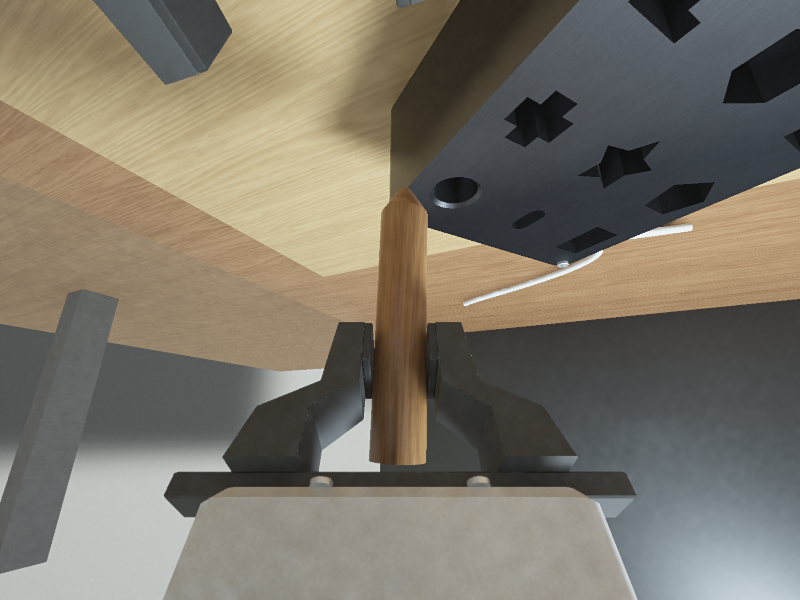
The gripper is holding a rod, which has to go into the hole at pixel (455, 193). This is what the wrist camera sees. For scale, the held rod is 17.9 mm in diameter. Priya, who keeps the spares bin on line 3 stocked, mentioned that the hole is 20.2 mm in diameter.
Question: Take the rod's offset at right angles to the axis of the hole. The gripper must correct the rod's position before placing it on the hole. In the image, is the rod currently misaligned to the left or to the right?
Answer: To the left
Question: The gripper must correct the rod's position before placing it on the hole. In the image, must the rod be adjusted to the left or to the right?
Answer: To the right
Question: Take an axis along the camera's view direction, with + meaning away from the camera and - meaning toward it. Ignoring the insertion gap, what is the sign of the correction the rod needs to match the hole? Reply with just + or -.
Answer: +
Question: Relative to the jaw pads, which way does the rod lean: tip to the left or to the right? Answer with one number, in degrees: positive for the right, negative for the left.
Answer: +2
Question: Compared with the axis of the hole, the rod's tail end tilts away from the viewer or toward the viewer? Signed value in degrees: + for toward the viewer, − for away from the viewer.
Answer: -1
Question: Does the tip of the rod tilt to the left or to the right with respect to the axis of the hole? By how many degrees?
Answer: 1° right
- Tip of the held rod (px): [404, 191]
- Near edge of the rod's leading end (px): [404, 187]
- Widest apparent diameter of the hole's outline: 45 px
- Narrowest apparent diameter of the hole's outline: 26 px
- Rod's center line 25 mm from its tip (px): [403, 248]
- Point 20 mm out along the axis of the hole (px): [457, 232]
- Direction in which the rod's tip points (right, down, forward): [0.03, -0.95, 0.31]
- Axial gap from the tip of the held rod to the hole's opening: 11.7 mm
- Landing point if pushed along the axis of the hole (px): [404, 167]
